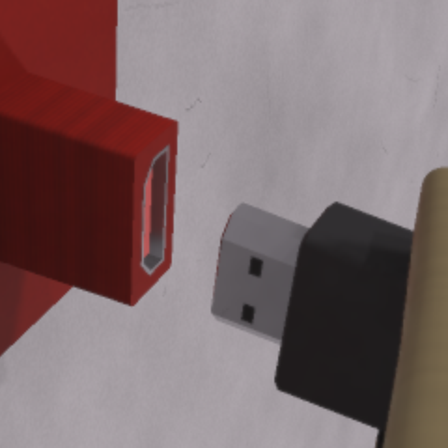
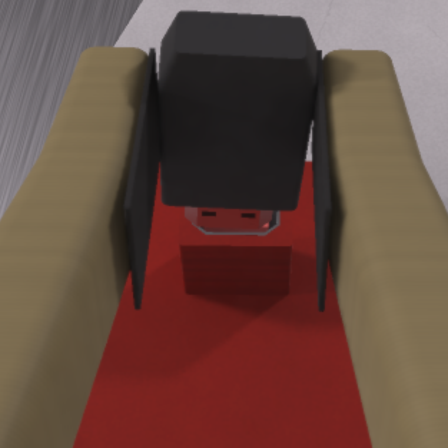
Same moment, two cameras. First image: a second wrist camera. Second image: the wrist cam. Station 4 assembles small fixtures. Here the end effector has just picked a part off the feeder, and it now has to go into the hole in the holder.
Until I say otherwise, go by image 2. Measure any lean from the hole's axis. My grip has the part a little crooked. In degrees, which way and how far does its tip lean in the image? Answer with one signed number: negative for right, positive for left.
3°
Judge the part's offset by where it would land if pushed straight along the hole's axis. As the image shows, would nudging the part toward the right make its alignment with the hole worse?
No
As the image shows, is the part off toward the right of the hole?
No
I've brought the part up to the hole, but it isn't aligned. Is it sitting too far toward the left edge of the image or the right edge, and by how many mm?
The left edge, 1 mm
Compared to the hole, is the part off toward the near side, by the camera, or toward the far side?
Toward the near side, 6 mm.
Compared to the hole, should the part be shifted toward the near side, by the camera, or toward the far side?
Toward the far side, 6 mm.
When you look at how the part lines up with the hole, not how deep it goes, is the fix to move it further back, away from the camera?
Yes
